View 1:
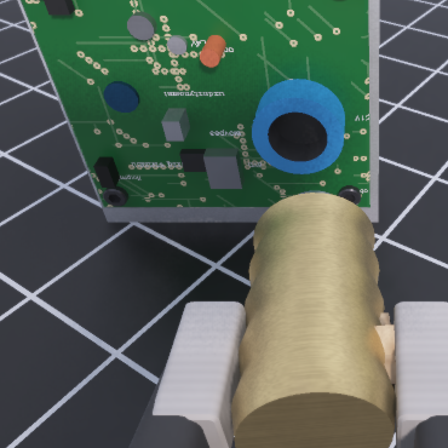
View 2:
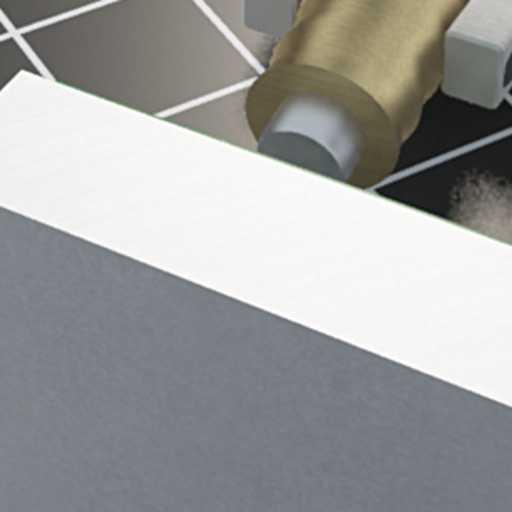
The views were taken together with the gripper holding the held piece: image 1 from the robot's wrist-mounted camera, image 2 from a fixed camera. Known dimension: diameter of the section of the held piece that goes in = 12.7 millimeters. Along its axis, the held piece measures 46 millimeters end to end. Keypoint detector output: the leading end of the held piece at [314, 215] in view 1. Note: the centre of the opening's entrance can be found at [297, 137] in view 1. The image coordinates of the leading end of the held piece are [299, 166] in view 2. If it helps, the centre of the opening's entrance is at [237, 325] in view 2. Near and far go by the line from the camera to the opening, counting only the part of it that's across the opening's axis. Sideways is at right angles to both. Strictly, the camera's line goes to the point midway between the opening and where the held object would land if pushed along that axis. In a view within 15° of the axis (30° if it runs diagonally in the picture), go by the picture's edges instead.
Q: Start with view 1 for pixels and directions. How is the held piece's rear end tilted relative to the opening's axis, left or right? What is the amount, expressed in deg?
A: Right, 4°

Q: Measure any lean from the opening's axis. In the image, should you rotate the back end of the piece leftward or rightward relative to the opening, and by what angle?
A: Leftward, 4°

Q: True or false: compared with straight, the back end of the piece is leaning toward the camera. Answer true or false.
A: true

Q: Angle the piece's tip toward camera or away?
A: toward

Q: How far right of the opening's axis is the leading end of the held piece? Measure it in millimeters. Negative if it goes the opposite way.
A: 6.0

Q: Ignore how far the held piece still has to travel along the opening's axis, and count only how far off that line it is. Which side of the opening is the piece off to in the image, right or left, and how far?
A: Right, 6.0 mm

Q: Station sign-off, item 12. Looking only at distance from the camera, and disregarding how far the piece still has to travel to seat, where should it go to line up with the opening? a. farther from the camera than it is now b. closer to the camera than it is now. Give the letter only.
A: a

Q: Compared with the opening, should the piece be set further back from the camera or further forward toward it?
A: Further back

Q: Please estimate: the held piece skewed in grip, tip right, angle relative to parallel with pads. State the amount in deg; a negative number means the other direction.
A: -5
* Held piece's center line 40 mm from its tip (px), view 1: [315, 398]
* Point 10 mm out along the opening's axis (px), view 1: [293, 163]
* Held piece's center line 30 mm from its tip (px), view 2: [381, 25]
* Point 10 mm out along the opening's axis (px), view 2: [276, 273]
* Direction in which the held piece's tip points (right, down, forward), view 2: [-0.41, 0.71, -0.57]
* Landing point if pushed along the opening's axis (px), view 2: [192, 302]
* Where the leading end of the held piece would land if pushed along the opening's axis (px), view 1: [324, 134]

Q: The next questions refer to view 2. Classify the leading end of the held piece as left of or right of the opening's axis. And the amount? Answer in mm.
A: Left, 6.0 mm
